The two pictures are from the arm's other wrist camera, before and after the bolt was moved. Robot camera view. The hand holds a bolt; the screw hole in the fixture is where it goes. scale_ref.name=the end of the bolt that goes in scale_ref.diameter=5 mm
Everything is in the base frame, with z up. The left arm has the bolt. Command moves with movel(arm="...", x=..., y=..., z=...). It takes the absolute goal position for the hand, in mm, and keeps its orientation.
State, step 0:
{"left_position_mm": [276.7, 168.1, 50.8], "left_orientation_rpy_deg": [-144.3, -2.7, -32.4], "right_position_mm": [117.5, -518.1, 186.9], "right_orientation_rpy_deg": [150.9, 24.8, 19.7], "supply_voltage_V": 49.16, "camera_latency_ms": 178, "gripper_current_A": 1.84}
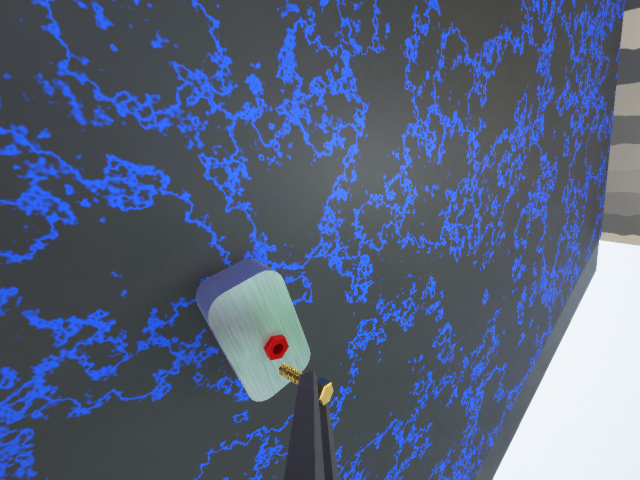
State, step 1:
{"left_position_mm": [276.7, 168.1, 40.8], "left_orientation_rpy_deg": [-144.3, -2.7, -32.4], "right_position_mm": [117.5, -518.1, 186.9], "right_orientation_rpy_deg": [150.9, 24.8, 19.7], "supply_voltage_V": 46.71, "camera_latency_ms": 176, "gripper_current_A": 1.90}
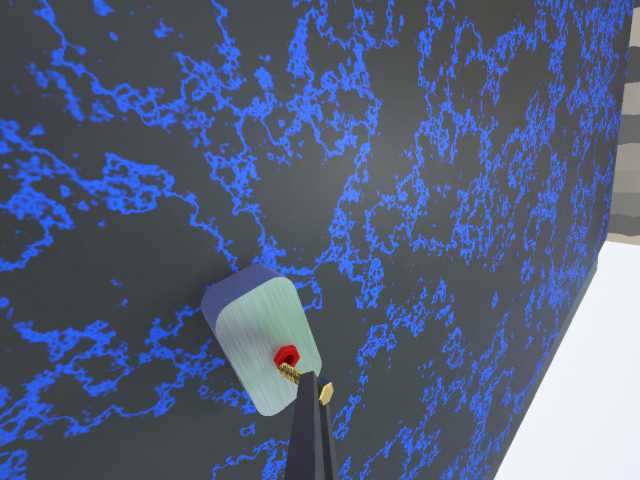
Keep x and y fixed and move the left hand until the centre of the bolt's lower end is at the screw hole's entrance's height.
movel(arm="left", x=276.7, y=168.1, z=40.0)
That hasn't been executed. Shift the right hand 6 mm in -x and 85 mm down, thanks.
movel(arm="right", x=111.5, y=-518.1, z=101.9)
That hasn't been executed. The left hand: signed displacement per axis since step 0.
[0.0, 0.0, -10.0]
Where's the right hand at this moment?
[117.5, -518.1, 186.9]
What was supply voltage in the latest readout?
46.71 V
